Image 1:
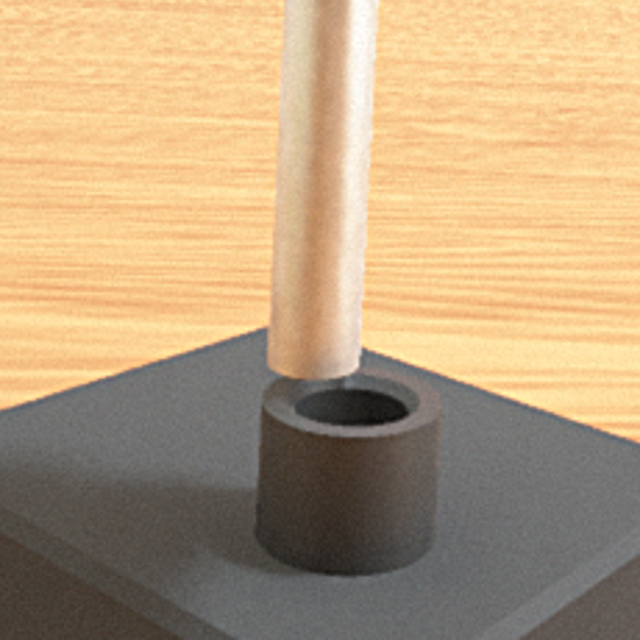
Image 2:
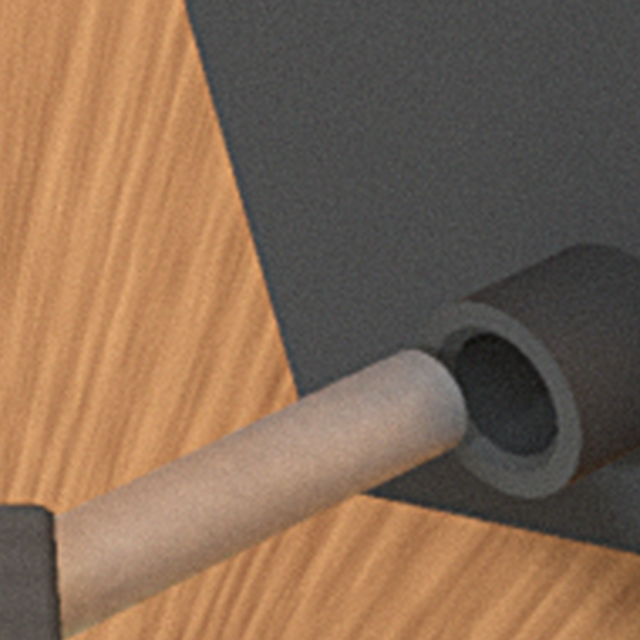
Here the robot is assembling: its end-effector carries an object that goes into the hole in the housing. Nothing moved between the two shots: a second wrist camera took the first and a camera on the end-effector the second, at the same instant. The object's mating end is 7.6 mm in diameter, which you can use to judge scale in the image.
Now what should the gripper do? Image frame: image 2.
Shift the object 2.1 mm down in the image and 4.2 mm toward the camera. Then push it straight in.

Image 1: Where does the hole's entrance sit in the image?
[352, 399]

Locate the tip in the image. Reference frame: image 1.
[313, 362]

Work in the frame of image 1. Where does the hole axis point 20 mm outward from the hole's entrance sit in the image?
[365, 152]

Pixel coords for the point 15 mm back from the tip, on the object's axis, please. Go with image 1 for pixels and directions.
[322, 183]

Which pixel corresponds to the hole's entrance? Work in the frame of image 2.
[494, 400]

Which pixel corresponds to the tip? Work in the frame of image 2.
[426, 399]

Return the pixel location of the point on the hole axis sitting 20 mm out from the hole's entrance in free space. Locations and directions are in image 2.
[257, 518]

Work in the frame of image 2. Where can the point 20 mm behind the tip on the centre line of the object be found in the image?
[194, 512]

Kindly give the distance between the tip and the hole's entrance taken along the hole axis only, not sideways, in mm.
1.7

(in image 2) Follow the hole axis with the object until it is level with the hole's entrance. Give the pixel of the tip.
[444, 390]

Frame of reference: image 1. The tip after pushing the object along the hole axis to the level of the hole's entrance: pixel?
[312, 381]

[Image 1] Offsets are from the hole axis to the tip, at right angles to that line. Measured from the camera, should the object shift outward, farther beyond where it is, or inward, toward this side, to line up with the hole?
Inward

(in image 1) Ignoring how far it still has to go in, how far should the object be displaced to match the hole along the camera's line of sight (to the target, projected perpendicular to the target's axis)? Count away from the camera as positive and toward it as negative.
-3.4 mm
